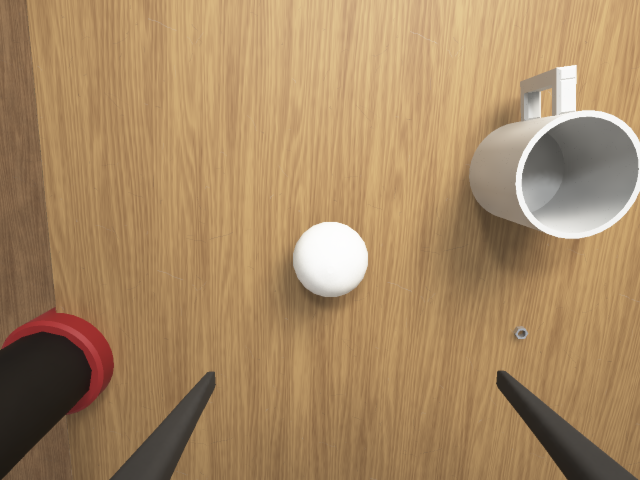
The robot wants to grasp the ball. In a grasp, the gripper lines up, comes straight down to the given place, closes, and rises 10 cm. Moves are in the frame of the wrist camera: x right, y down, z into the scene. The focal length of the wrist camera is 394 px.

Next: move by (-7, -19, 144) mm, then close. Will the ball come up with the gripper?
No.
